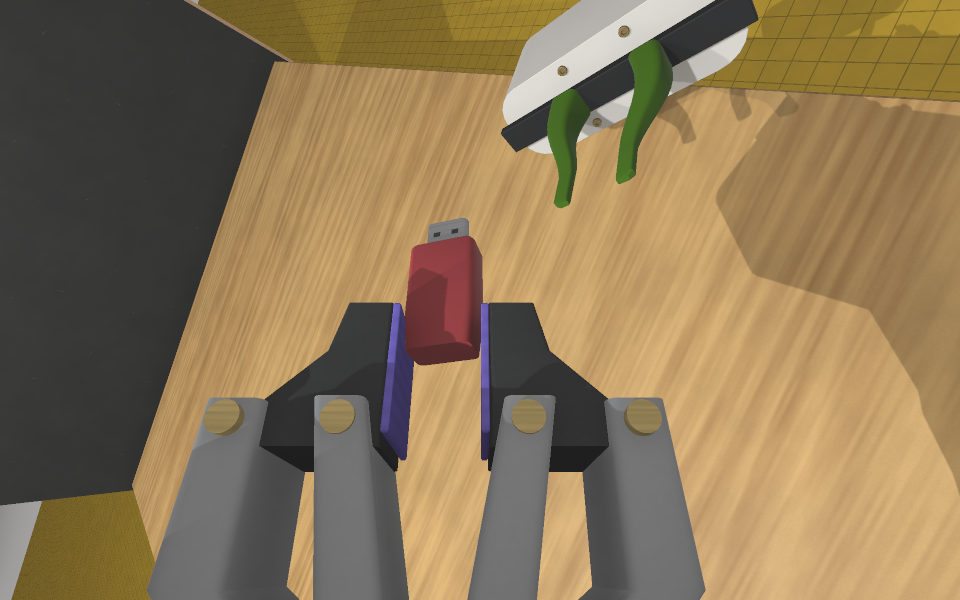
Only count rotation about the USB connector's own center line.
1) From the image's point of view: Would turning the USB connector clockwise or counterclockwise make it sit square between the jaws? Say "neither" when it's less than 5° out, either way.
clockwise
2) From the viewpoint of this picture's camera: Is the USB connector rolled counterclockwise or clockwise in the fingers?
counterclockwise
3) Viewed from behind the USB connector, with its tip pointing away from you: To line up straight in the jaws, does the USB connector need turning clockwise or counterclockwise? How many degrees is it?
16° clockwise
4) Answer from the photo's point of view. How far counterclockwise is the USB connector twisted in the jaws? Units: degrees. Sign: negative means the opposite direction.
16
